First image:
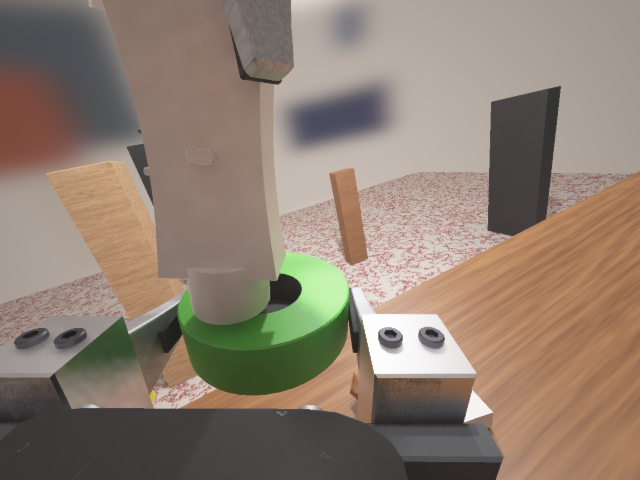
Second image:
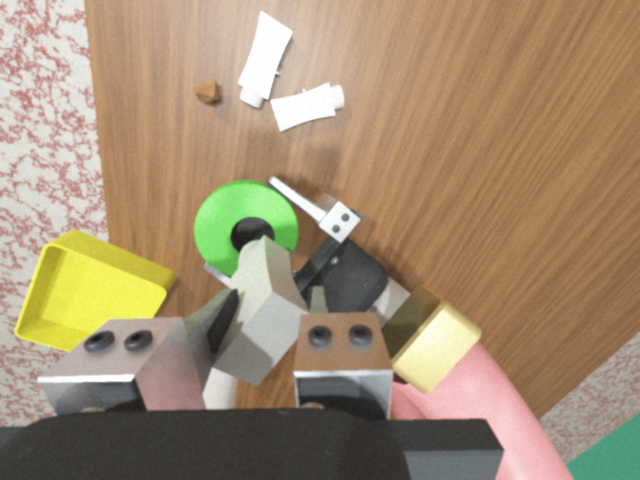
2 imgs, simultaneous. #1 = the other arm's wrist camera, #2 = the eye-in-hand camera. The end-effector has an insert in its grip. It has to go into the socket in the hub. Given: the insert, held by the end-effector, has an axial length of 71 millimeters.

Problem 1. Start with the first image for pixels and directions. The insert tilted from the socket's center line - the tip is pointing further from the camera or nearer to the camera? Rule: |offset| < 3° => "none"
none

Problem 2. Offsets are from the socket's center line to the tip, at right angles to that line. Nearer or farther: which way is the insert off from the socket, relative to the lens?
Nearer

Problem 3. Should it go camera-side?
No.

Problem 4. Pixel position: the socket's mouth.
[265, 290]

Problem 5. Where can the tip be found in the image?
[233, 302]

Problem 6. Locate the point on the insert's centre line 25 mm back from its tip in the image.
[223, 218]

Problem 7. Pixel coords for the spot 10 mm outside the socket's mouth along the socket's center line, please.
[262, 263]

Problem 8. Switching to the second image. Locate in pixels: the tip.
[259, 257]

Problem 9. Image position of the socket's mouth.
[253, 237]

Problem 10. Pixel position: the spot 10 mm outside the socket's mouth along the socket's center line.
[253, 243]

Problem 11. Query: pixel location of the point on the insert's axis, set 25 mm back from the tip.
[260, 276]

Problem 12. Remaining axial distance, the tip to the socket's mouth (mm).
2.3 mm

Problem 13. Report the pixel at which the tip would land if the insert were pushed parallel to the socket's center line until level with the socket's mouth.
[259, 256]

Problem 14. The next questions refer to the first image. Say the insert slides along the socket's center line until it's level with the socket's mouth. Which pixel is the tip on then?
[234, 308]

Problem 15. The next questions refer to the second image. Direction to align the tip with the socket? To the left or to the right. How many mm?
2.6 mm left

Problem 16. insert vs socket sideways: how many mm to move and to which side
2.6 mm, left

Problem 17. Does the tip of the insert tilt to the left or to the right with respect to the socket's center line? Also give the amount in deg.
1° right
